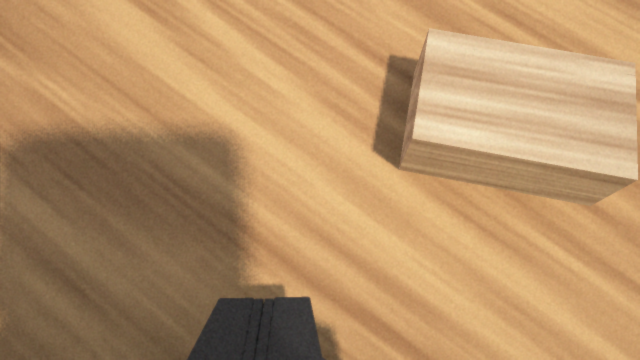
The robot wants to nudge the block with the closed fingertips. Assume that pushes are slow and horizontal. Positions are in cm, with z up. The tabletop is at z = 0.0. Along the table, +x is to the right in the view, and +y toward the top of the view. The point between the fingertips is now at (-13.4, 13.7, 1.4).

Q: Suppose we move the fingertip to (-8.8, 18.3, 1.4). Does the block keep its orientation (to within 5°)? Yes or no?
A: No
